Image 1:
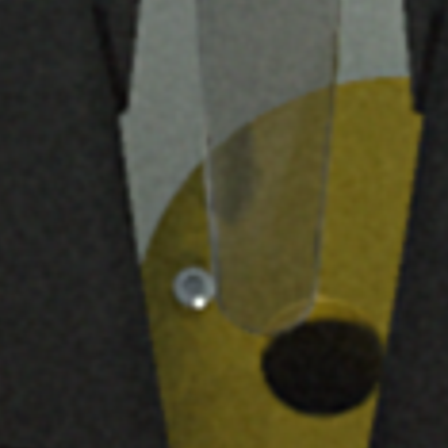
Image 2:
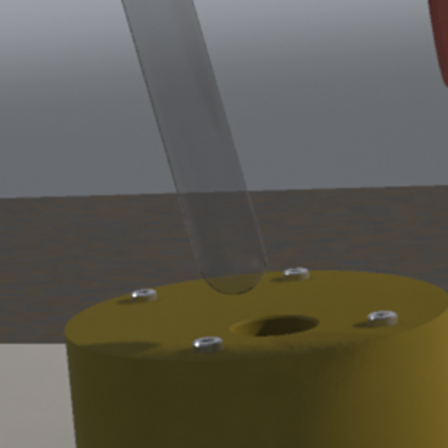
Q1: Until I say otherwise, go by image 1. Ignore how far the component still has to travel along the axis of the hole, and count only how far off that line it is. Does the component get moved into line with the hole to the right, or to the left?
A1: right
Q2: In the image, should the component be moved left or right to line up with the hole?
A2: Right
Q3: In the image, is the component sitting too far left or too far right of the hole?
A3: Left
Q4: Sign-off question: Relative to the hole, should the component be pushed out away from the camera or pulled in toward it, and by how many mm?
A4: In toward the camera, 4.0 mm
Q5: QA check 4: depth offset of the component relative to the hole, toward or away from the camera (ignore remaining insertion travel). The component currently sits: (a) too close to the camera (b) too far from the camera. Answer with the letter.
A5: b
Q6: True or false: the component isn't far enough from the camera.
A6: False
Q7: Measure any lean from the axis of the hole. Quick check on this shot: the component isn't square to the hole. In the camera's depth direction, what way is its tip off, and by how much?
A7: Toward the camera, 12°
